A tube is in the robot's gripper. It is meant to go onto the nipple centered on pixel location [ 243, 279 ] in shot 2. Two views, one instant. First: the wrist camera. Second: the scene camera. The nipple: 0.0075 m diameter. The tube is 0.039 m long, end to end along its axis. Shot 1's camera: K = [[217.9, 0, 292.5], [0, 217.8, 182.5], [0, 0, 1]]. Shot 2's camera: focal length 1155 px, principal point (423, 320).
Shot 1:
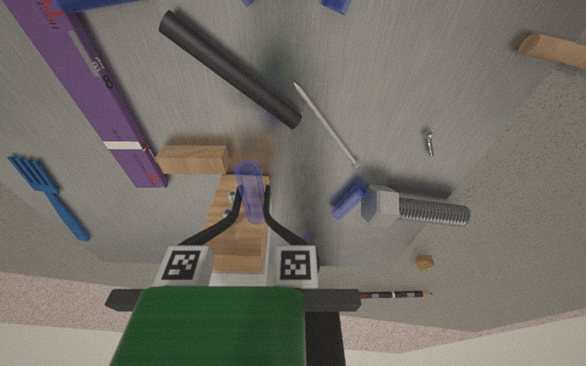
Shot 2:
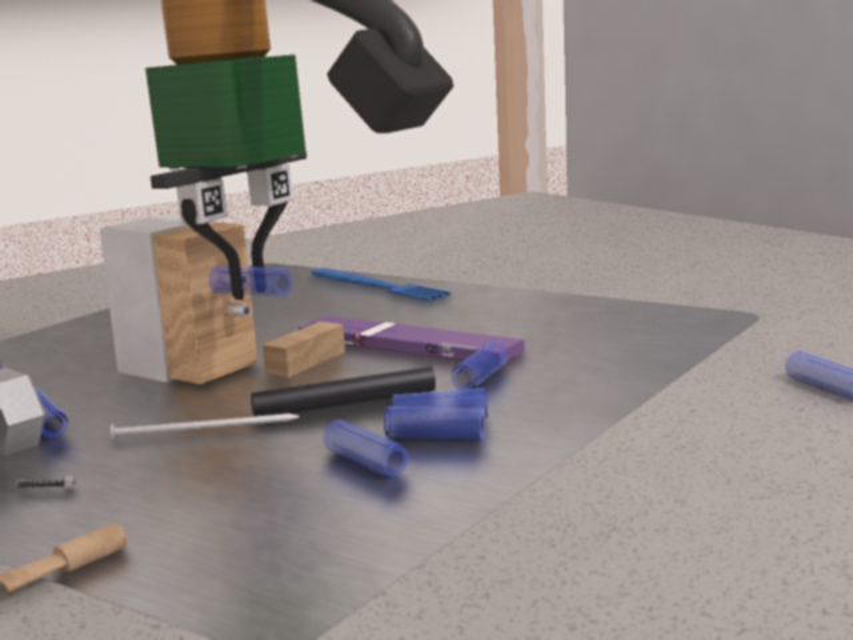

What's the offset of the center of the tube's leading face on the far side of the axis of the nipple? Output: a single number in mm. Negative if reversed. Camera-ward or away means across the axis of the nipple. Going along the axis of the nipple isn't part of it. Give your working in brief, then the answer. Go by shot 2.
Shot 2: leading end at (217, 279), nipple at (243, 279)
Shot 1: leading end at (257, 215), nipple at (227, 211)
Let g be the gap along the axis, d the offset away from shot 2's camera, and s the offset downward in shot 2
s ≈ 1.6 mm
In shot 2 it looks -11.9 mm out along the axis: 0.71 g + 0.7 d = -11.9
In shot 1 it looks 16.2 mm across the axis (right is positive): -0.77 d + 0.64 s = 16.2
Solving: g = 2.7 mm, d = -19.7 mm
=> -19.7
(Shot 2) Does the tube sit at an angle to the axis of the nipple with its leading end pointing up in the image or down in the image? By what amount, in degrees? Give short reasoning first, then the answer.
Leading end at (217, 279)
30 mm back along its center line: (267, 281)
If it were straight, that would be at (264, 285)
The difference has a component of 4.3 px up in the image
At about 2.24 px/mm, that's 4.3 / 2.24 = 1.9 mm
Its tail end leans asin(1.9 / 30) = 4° that way, so its leading end points down in the image
=> 4° down
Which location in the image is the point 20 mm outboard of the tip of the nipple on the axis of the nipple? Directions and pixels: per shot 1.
(222, 189)
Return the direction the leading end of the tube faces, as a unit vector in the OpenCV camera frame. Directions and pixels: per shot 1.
[0.00, 0.68, 0.74]
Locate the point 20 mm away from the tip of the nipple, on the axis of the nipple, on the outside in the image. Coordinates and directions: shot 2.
(274, 283)
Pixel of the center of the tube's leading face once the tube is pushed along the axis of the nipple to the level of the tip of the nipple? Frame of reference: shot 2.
(213, 279)
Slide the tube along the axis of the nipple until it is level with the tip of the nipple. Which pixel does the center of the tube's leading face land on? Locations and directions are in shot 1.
(257, 218)
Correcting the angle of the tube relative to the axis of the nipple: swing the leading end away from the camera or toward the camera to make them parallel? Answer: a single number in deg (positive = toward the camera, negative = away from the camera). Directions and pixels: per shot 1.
+2
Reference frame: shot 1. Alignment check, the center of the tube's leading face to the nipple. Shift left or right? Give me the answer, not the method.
left
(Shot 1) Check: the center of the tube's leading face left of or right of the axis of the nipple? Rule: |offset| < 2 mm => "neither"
right
